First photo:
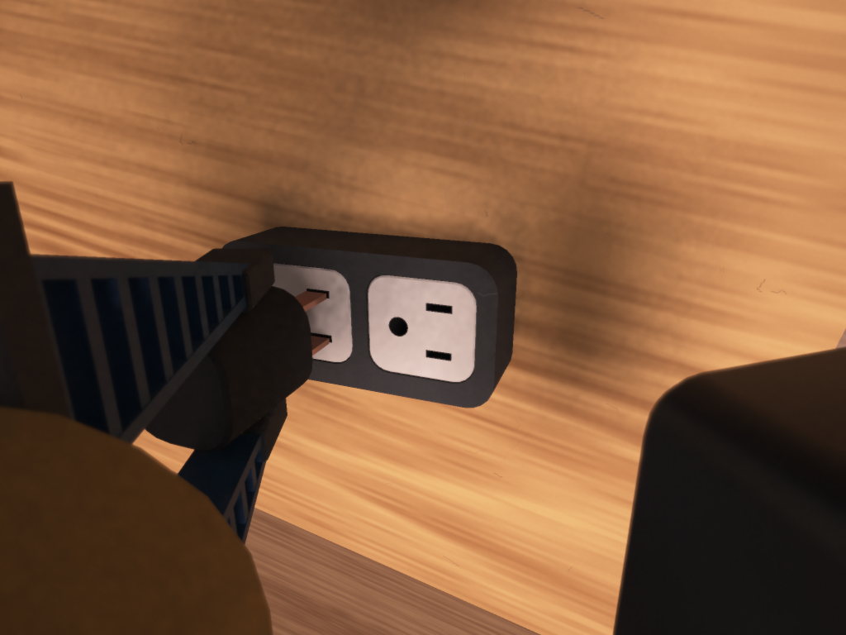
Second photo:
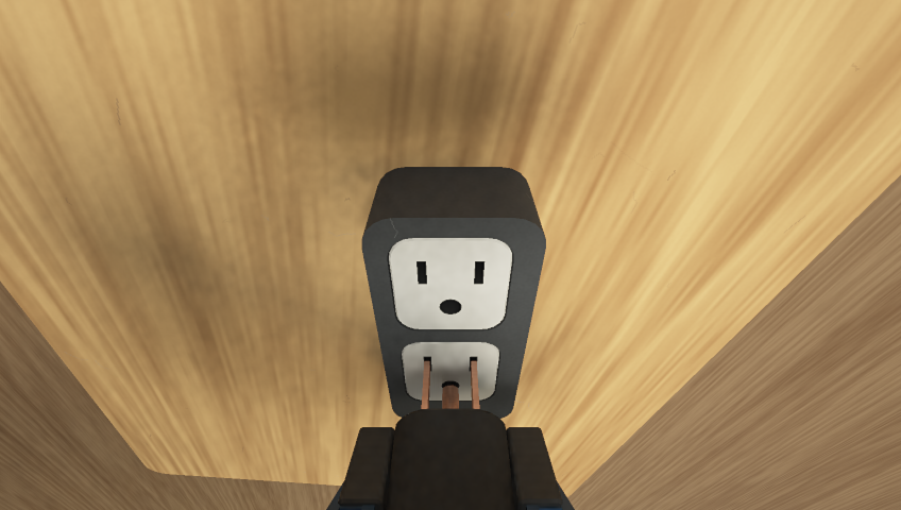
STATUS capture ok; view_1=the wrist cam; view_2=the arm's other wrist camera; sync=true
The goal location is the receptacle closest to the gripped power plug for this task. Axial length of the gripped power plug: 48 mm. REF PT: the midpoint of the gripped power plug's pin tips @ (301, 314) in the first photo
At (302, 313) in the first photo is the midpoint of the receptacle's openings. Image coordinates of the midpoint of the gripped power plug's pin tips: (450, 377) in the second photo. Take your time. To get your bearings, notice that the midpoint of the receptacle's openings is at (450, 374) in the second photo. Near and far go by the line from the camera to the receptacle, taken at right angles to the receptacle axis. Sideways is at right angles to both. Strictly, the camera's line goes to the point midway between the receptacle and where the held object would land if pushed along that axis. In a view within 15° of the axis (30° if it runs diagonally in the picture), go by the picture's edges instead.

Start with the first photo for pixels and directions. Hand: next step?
It's lined up and straight, so push it straight in.
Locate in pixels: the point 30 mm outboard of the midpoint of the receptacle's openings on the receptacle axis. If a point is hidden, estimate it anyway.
(232, 355)
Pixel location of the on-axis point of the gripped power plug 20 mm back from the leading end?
(257, 341)
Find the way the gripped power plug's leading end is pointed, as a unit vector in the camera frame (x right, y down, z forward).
[0.35, -0.32, 0.88]
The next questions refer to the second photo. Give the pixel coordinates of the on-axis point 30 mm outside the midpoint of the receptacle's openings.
(450, 490)
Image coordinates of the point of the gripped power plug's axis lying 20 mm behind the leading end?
(450, 449)
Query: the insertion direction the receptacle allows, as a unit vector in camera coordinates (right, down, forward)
[0.00, -0.64, 0.77]
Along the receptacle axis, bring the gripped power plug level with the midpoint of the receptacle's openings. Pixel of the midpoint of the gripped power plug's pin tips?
(450, 373)
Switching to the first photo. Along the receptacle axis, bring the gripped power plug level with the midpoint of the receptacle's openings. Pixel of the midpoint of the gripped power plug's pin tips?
(303, 313)
